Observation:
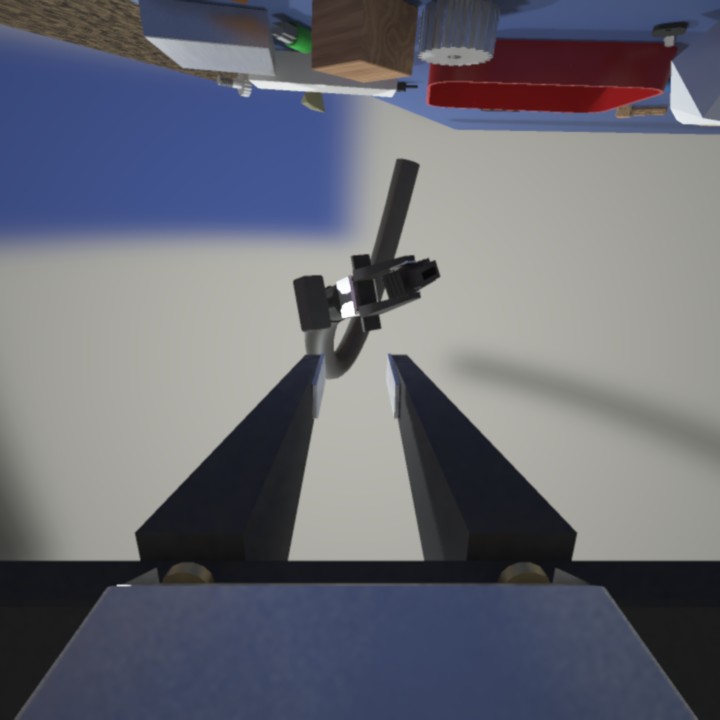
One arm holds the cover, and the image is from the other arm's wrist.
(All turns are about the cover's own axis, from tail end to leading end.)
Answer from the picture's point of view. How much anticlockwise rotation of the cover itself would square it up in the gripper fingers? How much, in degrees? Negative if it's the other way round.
-15
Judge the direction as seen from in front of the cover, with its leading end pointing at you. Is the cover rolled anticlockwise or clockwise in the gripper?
Anticlockwise
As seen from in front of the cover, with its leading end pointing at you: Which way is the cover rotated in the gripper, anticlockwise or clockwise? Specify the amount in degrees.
Anticlockwise, 15 degrees
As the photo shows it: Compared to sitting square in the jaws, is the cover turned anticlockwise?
Yes
